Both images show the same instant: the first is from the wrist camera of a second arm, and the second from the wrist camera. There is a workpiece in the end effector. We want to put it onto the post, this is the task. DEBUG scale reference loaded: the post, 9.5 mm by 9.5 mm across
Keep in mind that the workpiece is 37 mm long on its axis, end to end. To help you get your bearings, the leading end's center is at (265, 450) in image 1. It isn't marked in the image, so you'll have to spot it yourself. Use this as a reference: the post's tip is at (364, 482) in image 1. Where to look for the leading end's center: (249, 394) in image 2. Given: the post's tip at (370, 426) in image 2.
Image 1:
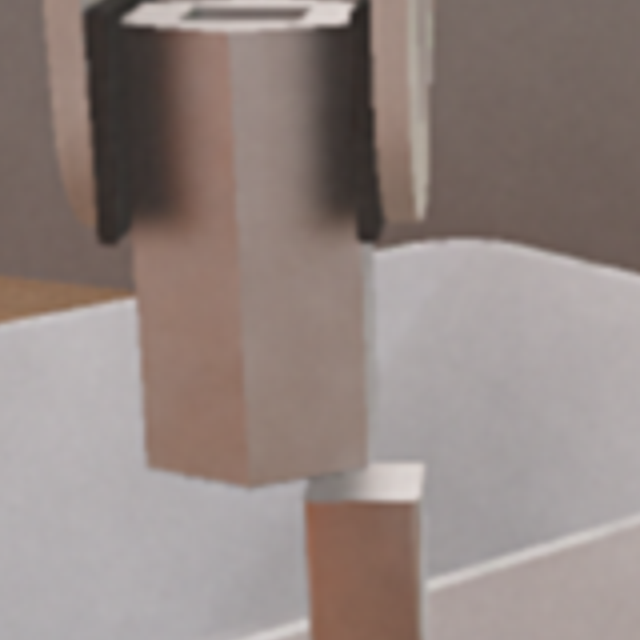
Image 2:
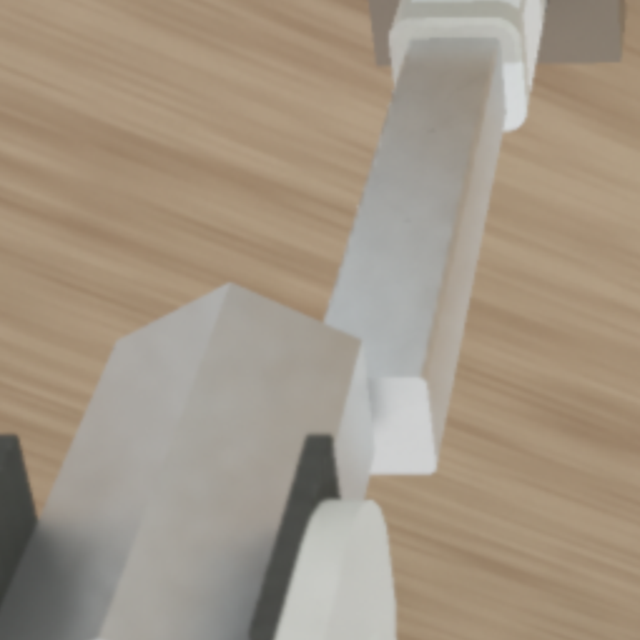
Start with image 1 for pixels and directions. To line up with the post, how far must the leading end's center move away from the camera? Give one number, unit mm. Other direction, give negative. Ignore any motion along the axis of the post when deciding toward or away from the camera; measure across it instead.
-5.3
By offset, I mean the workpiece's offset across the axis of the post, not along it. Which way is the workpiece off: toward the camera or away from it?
Away from the camera, 5.3 mm.
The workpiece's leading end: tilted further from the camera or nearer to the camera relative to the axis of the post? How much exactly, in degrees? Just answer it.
0°
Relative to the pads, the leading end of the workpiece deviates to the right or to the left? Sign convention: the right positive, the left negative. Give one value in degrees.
0
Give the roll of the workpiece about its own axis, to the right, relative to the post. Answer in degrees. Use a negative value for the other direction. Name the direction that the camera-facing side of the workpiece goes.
-1
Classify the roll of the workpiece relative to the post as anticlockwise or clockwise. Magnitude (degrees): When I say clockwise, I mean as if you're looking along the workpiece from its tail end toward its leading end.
Clockwise, 1°
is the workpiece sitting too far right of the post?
no
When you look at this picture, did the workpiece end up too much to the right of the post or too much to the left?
left
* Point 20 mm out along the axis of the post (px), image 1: (355, 248)
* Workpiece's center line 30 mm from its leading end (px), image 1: (250, 100)
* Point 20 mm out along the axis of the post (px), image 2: (326, 605)
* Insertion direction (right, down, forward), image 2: [0.00, -0.51, 0.86]
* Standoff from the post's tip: 1.5 mm
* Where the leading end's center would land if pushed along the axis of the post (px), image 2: (253, 382)
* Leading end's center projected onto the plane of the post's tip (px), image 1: (266, 467)
